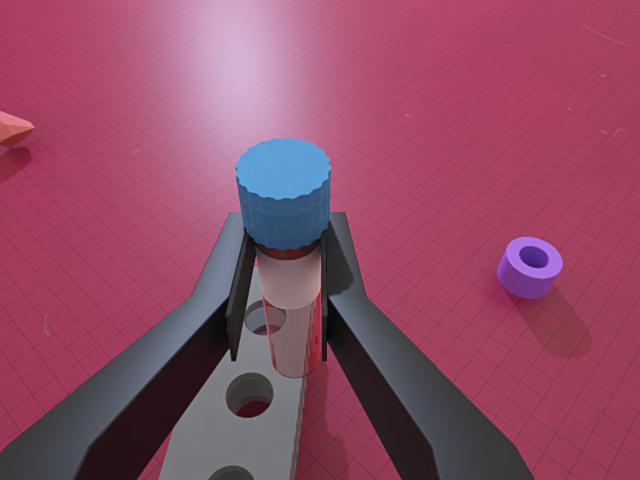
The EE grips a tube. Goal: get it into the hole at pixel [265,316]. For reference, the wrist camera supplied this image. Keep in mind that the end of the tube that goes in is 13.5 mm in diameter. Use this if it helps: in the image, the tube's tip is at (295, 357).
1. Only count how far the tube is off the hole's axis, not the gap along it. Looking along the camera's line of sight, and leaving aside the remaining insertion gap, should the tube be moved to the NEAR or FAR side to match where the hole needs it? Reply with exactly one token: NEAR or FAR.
FAR
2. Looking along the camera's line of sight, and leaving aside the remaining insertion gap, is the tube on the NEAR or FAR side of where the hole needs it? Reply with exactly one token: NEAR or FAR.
NEAR
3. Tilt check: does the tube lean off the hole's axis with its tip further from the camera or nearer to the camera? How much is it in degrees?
0 degrees
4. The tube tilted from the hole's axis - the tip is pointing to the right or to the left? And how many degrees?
0 degrees
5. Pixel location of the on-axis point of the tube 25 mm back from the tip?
(292, 305)
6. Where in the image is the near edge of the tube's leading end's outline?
(298, 377)
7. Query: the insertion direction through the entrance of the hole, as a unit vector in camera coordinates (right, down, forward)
[0.00, 0.68, 0.74]
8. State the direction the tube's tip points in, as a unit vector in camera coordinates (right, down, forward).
[0.00, 0.68, 0.74]
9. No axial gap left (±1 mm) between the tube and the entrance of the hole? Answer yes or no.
No
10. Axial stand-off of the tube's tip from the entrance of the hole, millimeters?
22.5 mm
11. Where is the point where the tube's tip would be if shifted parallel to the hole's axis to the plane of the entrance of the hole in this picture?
(297, 393)
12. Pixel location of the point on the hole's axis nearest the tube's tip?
(259, 277)
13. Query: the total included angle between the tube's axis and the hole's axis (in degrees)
0
